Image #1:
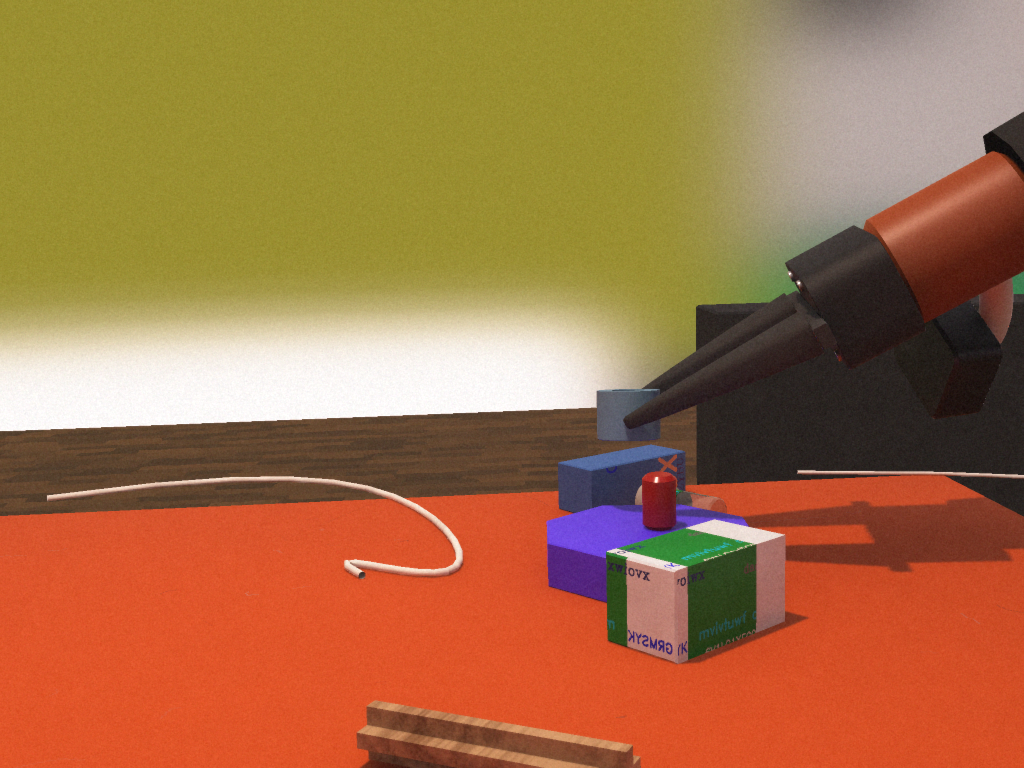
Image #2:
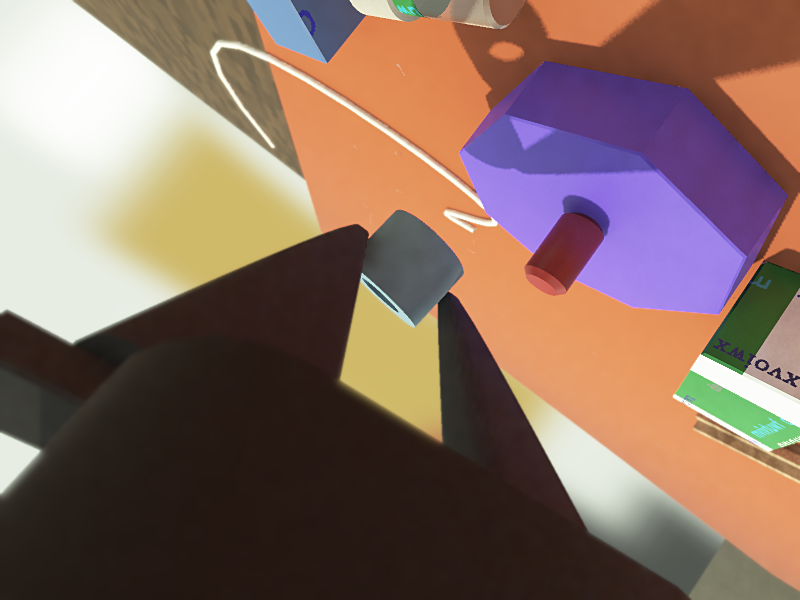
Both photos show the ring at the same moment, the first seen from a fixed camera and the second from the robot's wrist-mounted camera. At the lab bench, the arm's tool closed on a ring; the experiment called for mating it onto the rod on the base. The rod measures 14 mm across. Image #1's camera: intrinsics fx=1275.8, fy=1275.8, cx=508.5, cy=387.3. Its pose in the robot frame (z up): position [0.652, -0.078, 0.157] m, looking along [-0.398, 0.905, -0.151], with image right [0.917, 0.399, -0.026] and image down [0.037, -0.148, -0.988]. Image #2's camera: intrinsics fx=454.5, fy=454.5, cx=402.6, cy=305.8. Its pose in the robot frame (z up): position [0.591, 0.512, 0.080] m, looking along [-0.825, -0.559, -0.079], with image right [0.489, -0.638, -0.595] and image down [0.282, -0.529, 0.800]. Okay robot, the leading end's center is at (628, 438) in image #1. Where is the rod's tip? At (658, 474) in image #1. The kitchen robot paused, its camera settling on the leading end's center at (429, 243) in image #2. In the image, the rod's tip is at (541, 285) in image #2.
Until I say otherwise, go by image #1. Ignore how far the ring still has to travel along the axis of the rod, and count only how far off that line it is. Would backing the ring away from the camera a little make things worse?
Yes

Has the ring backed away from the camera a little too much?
Yes

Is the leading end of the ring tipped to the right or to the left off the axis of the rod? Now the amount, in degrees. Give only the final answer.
0°

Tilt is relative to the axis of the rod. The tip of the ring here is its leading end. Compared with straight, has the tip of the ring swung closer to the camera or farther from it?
closer

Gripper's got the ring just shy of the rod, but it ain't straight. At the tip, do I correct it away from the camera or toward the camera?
Away
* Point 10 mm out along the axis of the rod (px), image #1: (658, 450)
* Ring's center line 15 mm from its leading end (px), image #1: (628, 404)
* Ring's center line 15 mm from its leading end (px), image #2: (394, 280)
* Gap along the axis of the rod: 9.0 mm
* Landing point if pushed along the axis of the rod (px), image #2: (447, 219)
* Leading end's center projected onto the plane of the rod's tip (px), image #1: (629, 458)

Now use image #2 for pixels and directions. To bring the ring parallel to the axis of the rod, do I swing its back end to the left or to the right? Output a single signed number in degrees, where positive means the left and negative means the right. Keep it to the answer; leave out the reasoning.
-6

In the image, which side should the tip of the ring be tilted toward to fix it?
Left
